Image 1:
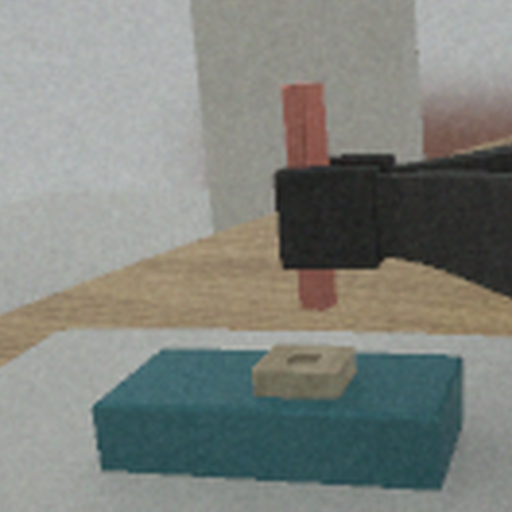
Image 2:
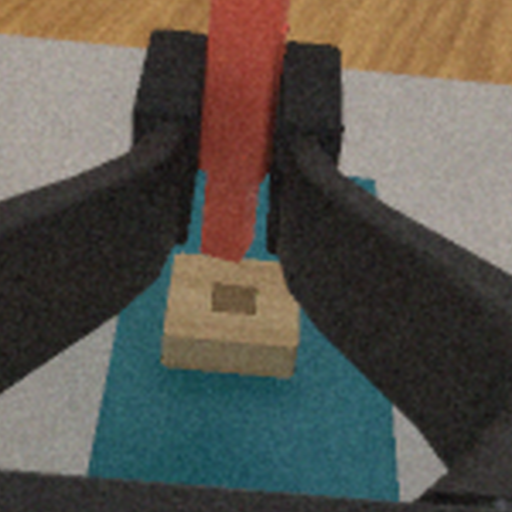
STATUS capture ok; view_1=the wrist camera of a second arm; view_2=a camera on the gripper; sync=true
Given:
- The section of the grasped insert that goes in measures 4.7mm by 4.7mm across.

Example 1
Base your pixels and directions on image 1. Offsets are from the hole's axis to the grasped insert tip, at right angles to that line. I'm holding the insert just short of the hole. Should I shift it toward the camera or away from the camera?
I should shift it away from the camera.

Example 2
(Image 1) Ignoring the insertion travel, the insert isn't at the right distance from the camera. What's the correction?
Move it farther from the camera.

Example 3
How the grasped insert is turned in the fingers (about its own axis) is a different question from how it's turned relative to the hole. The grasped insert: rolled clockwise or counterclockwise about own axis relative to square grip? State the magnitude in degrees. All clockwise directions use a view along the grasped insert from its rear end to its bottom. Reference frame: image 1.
Hard to tell from this view: somewhere between 30 degrees clockwise and 1 degree counterclockwise. I'd look again from closer, or from another side.

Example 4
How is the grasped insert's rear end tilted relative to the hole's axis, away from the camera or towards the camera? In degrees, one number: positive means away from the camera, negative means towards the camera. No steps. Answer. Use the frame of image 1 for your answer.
0

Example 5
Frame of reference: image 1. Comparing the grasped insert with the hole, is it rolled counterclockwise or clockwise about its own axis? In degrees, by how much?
Unclear from this view: probably between 23 degrees clockwise and 8 degrees counterclockwise. A closer look or another angle would help.
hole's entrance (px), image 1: x=304, y=358
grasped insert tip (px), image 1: x=318, y=306
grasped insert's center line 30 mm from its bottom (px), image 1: x=306, y=138
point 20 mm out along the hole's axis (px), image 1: x=296, y=251
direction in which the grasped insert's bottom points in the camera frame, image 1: [0.09, 0.89, 0.44]
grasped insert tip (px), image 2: x=226, y=248
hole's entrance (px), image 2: x=234, y=298
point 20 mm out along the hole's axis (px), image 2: x=249, y=160
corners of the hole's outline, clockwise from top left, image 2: x=213, y=282, x=257, y=286, x=255, y=314, x=210, y=310
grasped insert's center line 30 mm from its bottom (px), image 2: x=249, y=12
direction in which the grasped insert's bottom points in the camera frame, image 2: [-0.10, 0.85, 0.52]
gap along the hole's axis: 10.2 mm
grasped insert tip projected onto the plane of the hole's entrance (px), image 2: x=219, y=316
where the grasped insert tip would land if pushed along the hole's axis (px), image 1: x=322, y=361

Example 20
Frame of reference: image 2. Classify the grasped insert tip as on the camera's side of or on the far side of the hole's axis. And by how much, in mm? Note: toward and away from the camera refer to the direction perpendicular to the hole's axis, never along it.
camera's side, 3.7 mm

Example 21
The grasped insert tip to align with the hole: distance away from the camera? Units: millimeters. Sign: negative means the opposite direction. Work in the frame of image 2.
+3.7

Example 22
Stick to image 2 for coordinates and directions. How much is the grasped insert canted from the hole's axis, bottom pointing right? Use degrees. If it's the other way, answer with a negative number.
0
